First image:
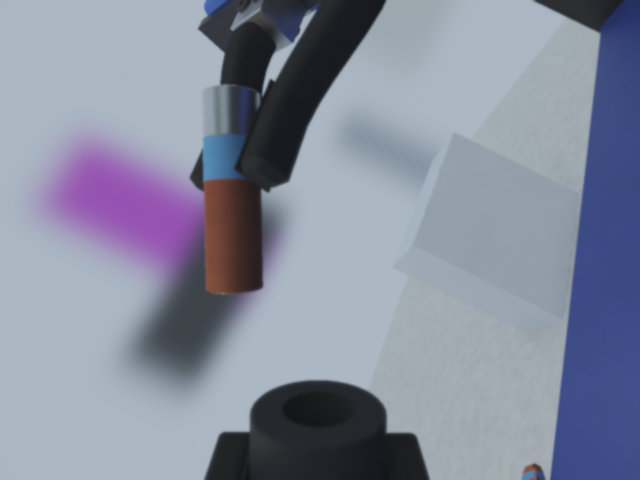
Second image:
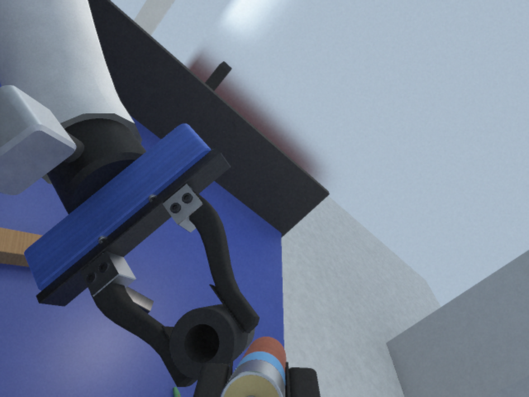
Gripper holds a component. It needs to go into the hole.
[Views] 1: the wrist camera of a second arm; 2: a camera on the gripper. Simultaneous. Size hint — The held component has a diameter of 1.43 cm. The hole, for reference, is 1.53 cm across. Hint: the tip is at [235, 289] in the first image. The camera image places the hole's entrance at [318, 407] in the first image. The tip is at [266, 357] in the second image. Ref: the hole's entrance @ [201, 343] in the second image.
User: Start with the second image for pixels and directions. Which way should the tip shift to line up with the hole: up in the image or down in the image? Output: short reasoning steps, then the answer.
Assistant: Tip at [266, 357], hole at [201, 343]
Gap along the axis ≈ 20.7 mm
Pushed straight in, it lands at [272, 348]
Its miss has a component of 3.8 px down in the image
Scale that way ≈ 2.59 px/mm
Offset = 3.8 / 2.59 = 1.5 mm
Answer: Up
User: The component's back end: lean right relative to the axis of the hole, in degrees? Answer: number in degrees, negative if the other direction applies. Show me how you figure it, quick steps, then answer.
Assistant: Tip at [266, 357]
30 mm back along its center line: [259, 381]
If it were straight, that would be at [253, 379]
The difference has a component of 6.1 px right
At about 3.64 px/mm, that's 6.1 / 3.64 = 1.7 mm
Its back end leans asin(1.7 / 30) = 3° that way, so its tip points left
Answer: 3
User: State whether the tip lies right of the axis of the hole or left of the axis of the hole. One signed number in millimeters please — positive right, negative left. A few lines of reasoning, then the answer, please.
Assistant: Tip at [266, 357], hole at [201, 343]
Gap along the axis ≈ 20.7 mm
Pushed straight in, it lands at [272, 348]
Its miss has a component of 70.5 px right
Scale that way ≈ 2.35 px/mm
Offset = 70.5 / 2.35 = 30.0 mm
Answer: 30.0
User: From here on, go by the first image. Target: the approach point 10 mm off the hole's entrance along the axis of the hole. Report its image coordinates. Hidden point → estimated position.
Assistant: [319, 361]
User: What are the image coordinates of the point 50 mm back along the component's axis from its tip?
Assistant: [230, 93]
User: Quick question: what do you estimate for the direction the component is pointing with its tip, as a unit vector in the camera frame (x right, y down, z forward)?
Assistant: [0.02, 1.00, 0.02]
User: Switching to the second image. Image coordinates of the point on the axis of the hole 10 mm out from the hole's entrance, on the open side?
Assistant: [194, 347]
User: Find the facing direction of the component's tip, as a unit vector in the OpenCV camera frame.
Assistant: [0.05, 0.25, 0.97]
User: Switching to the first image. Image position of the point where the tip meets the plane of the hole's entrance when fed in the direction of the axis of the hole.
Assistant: [235, 368]
